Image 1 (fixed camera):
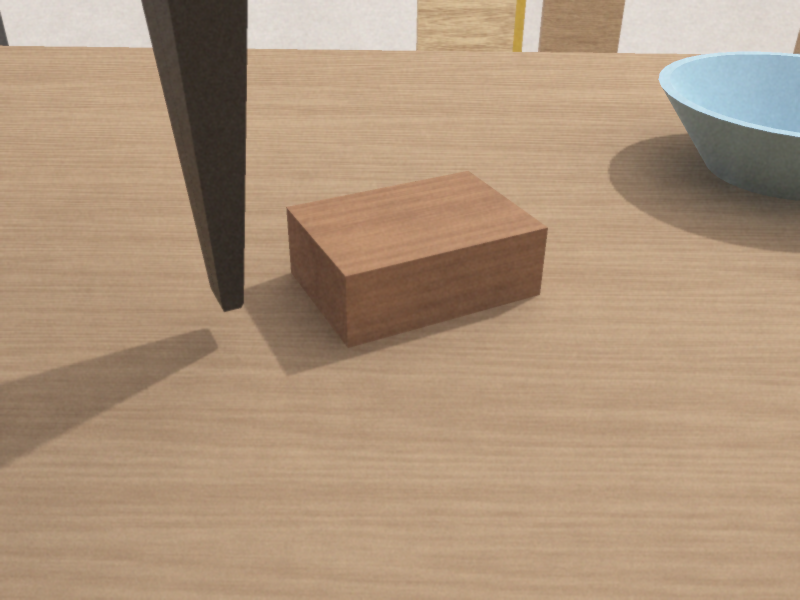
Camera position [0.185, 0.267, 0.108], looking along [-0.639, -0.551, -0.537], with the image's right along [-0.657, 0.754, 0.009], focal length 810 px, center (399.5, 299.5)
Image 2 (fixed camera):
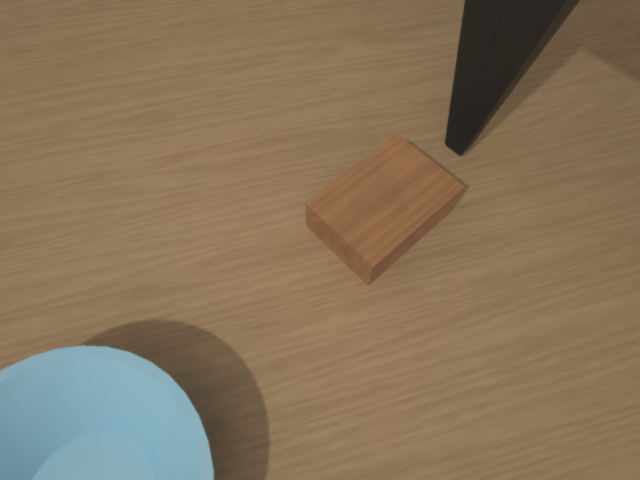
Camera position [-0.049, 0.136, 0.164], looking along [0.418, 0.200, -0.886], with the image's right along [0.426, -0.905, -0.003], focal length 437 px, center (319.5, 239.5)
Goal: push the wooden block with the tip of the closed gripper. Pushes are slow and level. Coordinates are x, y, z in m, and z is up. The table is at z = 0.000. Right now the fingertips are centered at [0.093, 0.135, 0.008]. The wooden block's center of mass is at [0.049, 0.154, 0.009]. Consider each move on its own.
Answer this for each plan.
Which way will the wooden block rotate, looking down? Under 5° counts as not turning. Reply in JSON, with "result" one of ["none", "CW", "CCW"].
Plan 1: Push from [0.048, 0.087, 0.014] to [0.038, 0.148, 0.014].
{"result": "CW"}
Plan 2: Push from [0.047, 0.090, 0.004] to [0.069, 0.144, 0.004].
{"result": "CCW"}
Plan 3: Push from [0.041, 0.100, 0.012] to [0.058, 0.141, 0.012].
{"result": "CCW"}
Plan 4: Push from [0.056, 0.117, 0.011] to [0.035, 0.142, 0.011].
{"result": "CW"}
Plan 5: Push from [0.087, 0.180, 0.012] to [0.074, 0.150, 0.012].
{"result": "CW"}
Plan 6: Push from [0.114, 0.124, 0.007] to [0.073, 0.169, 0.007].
{"result": "CCW"}
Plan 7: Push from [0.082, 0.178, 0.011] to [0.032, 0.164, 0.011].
{"result": "CCW"}
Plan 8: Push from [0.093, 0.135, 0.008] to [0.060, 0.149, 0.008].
{"result": "none"}
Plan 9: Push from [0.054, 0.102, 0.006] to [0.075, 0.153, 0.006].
{"result": "CCW"}
